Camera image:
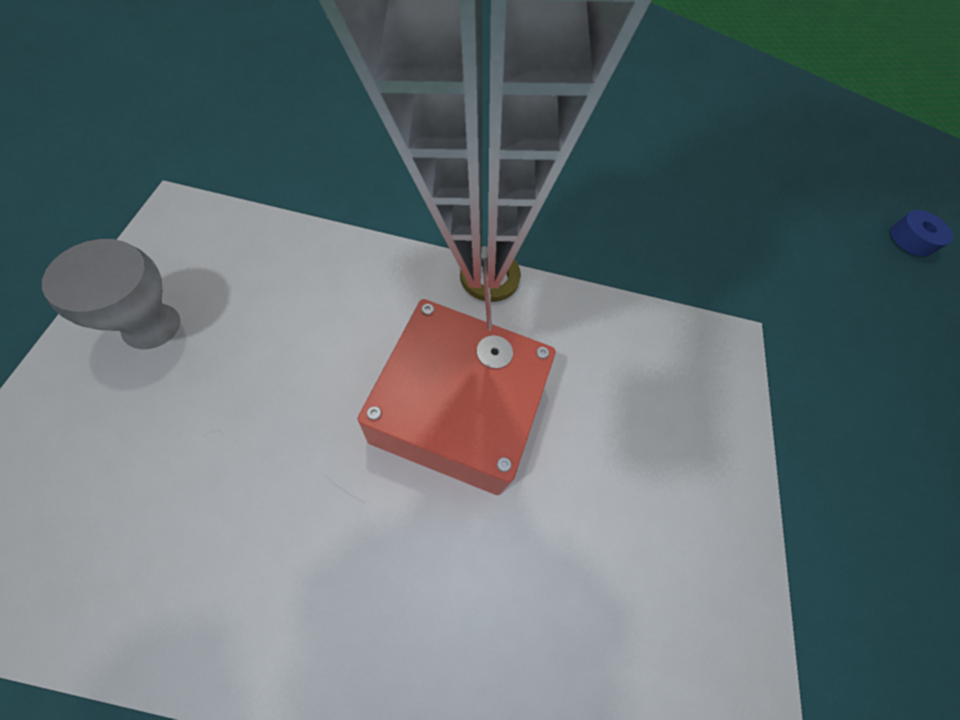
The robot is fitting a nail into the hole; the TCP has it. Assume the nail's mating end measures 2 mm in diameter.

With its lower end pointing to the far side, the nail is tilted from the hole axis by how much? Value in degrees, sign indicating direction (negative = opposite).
3
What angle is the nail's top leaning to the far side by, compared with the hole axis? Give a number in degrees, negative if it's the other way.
-3
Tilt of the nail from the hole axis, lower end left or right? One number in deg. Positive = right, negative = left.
9
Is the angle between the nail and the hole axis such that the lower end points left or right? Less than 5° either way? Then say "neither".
Right
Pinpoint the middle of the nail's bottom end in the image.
(489, 330)
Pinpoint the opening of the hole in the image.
(494, 351)
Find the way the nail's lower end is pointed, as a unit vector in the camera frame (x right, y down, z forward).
[0.06, 0.42, 0.90]
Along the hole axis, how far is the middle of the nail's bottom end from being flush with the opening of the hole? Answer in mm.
16.6 mm
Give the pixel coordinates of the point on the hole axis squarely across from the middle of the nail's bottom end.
(500, 331)
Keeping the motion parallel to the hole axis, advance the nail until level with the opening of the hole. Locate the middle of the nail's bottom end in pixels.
(484, 350)
